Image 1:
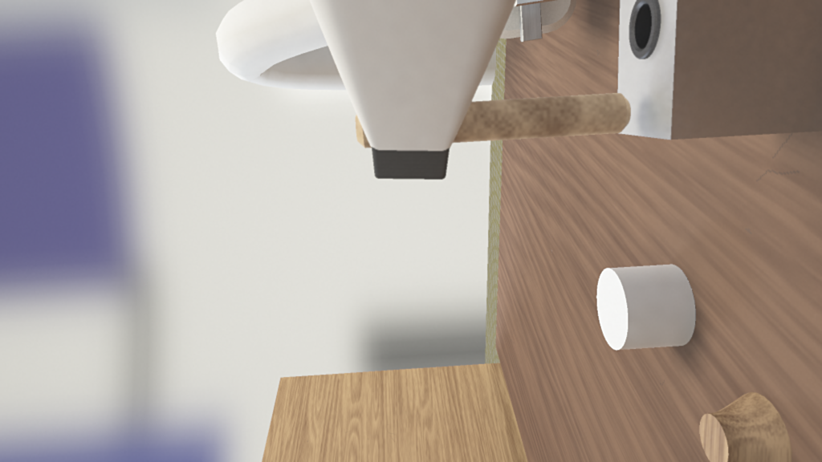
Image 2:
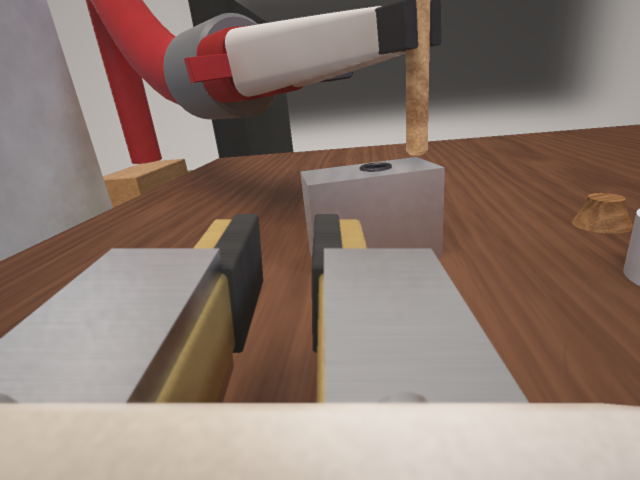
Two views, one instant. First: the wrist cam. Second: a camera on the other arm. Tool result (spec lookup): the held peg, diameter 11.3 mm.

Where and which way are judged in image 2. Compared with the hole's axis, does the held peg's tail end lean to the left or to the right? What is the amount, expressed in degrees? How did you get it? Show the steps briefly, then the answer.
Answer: Leading end at [416, 154]
50 mm back along its center line: [417, 51]
If it were straight, that would be at [416, 51]
The difference has a component of 0.7 px to the right
At about 2.12 px/mm, that's 0.7 / 2.12 = 0.3 mm
Its tail end leans asin(0.3 / 50) = 0° that way
Answer: 0°
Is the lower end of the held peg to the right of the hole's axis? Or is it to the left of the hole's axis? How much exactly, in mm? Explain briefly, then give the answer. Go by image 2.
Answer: Leading end at [416, 154], hole at [375, 165]
Gap along the axis ≈ 3.4 mm
Pushed straight in, it lands at [416, 160]
Its miss has a component of 41.4 px to the right
Scale that way ≈ 1.89 px/mm
Offset = 41.4 / 1.89 = 21.9 mm
Answer: 21.9 mm right
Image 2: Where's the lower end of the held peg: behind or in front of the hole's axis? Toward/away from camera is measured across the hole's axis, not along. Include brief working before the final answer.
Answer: Image 2: leading end at [416, 154], hole at [375, 165]
Image 1: leading end at [625, 112], hole at [641, 26]
Let g be the gap along the axis, d the offset away from image 2's camera, and s the offset to the right in image 2
s ≈ 21.9 mm
In image 2 it looks 4.5 mm out along the axis: 0.98 g + 0.19 d - 0.01 s = 4.5
In image 1 it looks 2.3 mm out along the axis: 0.92 g - 0.38 d + 0.09 s = 2.3
Solving: g = 3.4 mm, d = 7.3 mm
Answer: behind
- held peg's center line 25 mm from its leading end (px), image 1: [538, 117]
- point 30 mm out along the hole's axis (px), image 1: [532, 32]
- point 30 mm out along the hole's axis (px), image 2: [373, 106]
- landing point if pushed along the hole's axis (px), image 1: [637, 112]
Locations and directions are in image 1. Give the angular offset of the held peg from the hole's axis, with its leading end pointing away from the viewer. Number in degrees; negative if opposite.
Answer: -1
